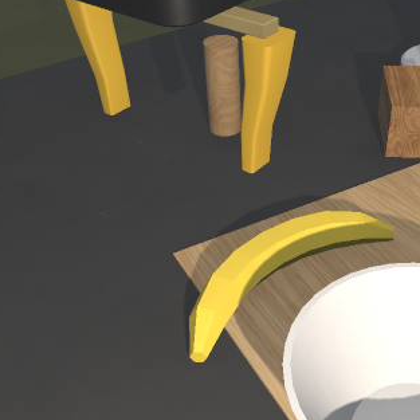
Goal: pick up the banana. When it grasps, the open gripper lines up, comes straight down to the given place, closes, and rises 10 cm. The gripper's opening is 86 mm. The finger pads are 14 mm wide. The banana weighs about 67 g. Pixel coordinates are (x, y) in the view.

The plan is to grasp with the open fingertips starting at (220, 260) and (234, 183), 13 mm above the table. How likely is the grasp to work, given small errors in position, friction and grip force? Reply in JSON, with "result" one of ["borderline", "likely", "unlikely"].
{"result": "unlikely"}
